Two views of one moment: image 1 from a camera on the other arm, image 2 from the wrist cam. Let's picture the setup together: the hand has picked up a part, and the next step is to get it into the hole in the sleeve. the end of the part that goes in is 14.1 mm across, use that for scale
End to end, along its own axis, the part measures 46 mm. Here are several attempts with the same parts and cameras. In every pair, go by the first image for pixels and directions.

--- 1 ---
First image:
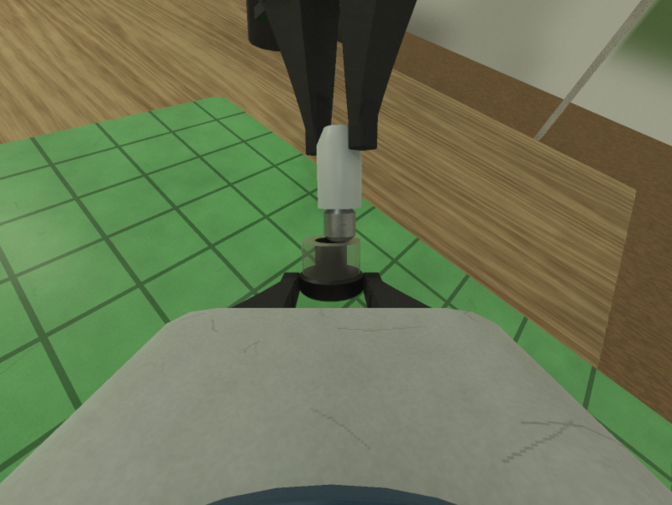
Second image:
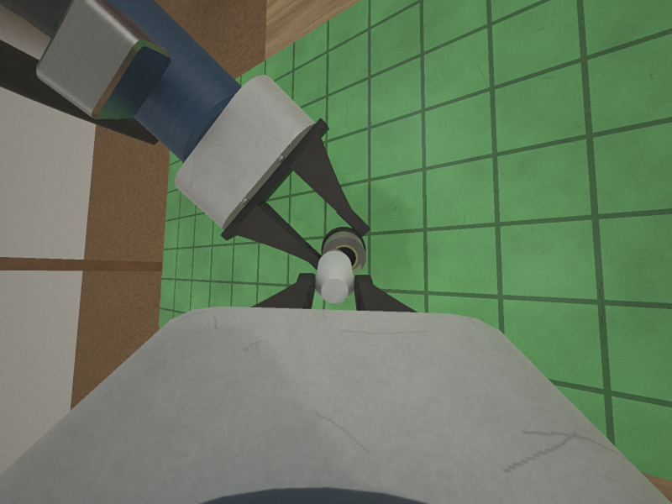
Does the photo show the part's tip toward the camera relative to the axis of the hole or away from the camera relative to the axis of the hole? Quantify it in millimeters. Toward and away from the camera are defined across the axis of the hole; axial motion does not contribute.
toward, 4.1 mm

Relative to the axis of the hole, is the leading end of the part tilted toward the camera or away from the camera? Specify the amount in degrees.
0°

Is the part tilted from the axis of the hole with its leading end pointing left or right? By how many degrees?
0°
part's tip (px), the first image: (339, 239)
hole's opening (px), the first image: (331, 240)
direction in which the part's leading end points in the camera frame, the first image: [0.02, 0.98, 0.21]

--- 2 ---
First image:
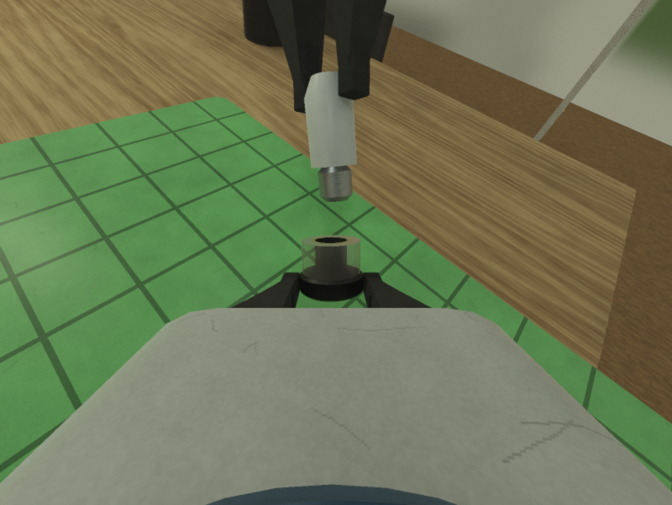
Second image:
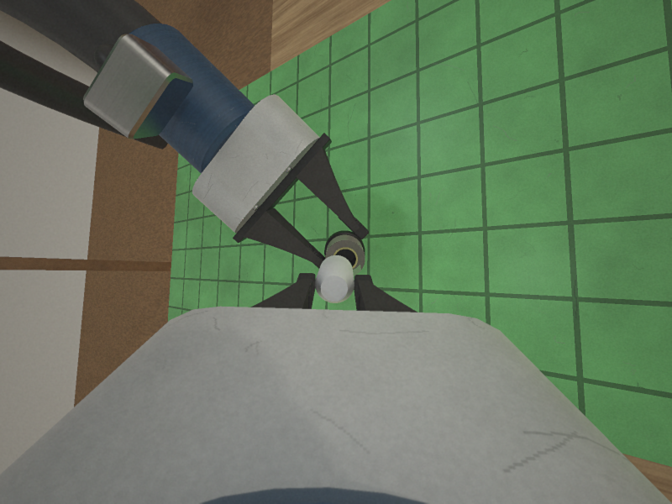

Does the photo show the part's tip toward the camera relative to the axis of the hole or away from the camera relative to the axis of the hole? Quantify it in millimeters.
toward, 5.3 mm

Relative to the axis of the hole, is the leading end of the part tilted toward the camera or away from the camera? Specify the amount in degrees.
away, 6°

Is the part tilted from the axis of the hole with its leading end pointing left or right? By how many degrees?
right, 4°
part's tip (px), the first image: (336, 199)
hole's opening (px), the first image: (331, 240)
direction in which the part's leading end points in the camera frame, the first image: [0.08, 0.95, 0.31]

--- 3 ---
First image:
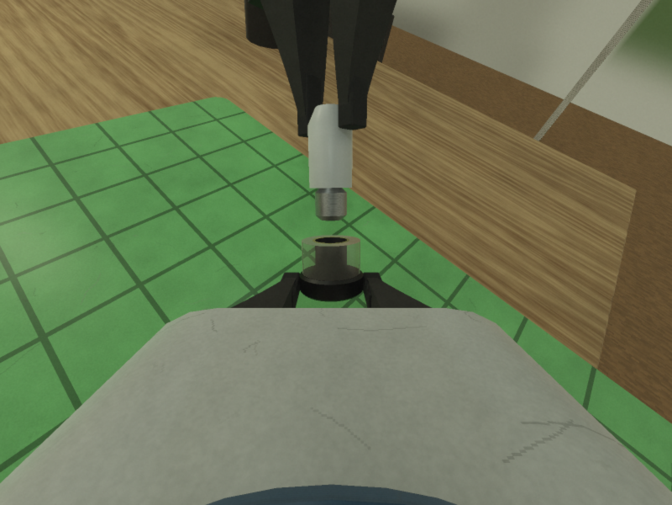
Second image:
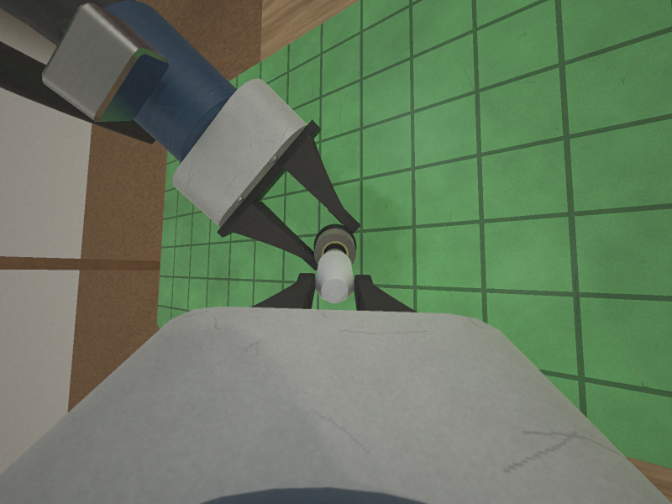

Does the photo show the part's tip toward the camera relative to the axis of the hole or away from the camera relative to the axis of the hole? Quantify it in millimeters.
toward, 0.2 mm

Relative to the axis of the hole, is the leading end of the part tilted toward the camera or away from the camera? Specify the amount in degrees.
0°

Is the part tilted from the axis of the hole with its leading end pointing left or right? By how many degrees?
0°
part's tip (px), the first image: (331, 219)
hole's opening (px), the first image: (331, 240)
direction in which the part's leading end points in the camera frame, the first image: [0.01, 0.98, 0.22]

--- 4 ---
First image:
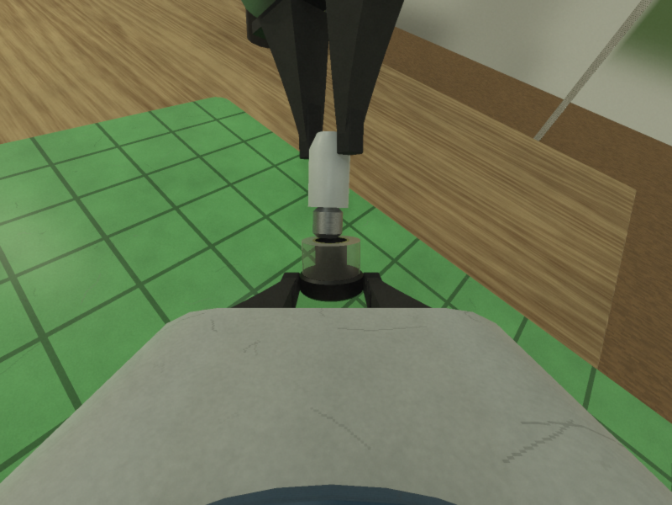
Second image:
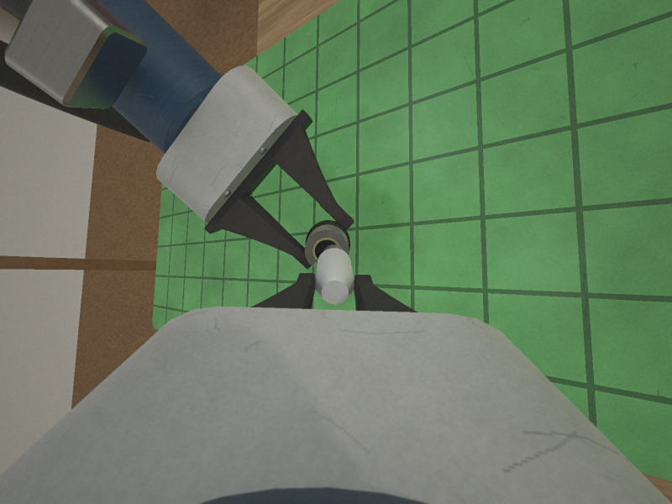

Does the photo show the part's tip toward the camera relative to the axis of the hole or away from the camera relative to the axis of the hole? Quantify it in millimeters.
away, 4.4 mm

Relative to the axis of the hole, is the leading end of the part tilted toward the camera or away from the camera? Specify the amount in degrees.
toward, 4°

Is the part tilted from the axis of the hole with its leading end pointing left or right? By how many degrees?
left, 2°
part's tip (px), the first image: (327, 237)
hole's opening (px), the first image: (331, 240)
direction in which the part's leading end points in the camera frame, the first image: [-0.03, 0.99, 0.14]

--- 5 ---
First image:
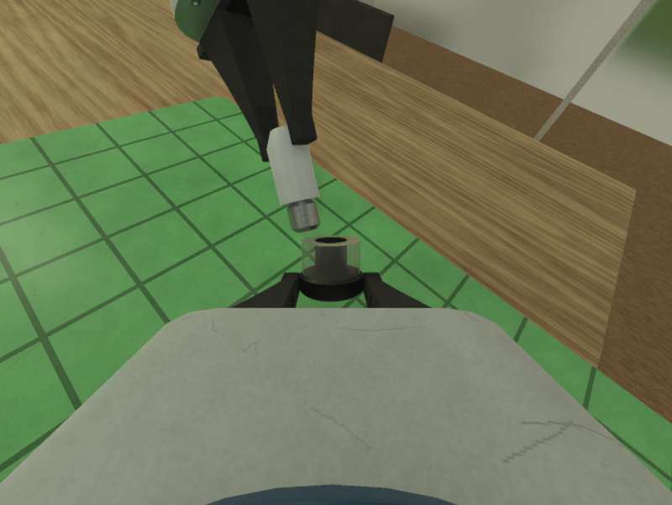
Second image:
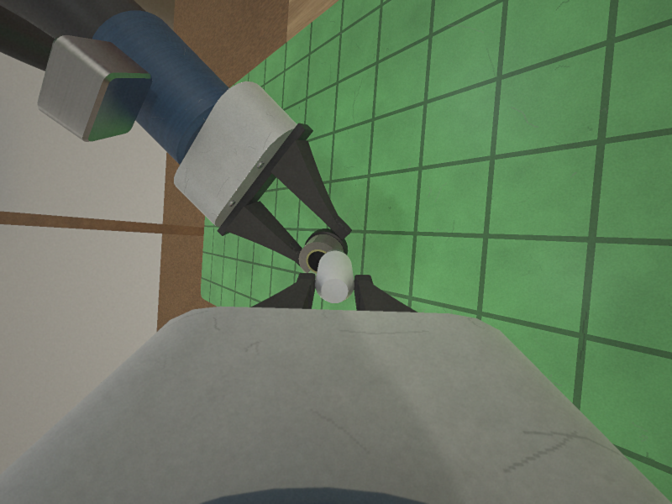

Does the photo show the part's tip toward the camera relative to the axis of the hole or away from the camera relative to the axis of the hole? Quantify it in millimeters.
away, 5.7 mm

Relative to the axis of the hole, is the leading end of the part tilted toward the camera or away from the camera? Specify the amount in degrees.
toward, 5°

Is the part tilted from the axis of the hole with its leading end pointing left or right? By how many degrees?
right, 12°
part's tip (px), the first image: (307, 230)
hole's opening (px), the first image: (331, 240)
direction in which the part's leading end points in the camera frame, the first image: [0.22, 0.97, 0.14]
